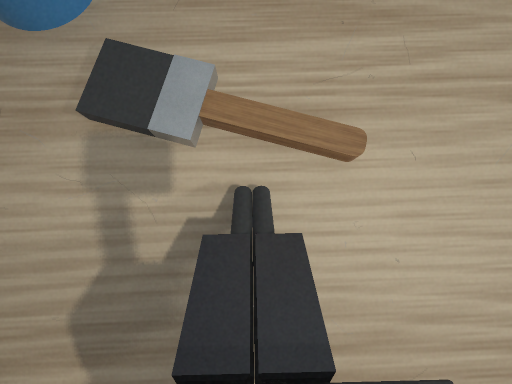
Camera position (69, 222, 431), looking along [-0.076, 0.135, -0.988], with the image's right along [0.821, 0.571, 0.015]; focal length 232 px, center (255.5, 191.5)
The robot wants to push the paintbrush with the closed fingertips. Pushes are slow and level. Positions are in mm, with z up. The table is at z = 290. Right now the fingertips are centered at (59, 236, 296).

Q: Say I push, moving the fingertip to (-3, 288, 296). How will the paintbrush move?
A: It slides, and turns counterclockwise by about 30° (seen from above).
